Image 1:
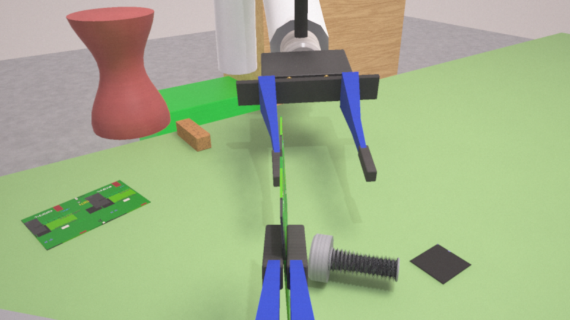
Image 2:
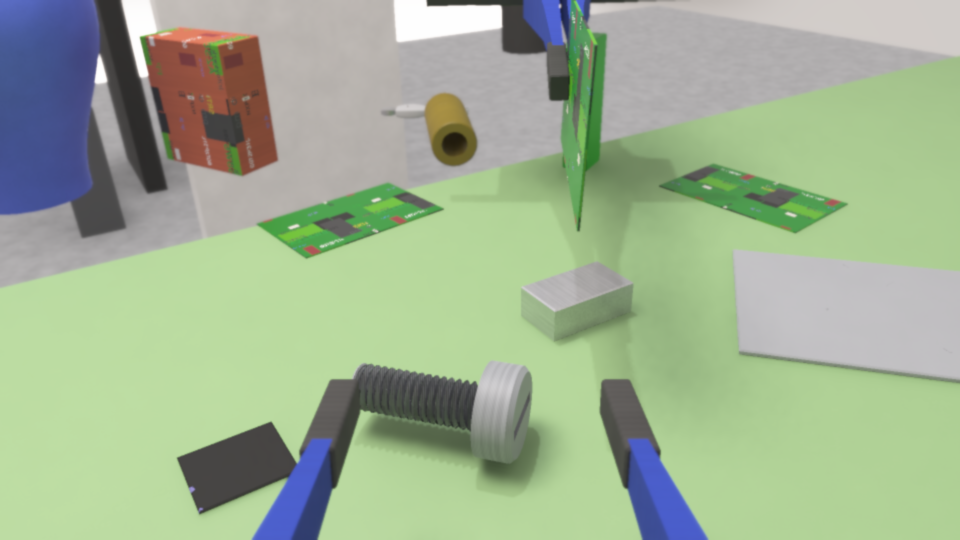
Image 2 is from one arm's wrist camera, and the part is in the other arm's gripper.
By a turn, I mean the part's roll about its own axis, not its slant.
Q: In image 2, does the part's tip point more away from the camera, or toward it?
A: toward
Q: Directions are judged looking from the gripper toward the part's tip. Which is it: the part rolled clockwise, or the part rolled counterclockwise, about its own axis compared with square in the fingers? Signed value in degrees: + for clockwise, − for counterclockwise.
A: -3
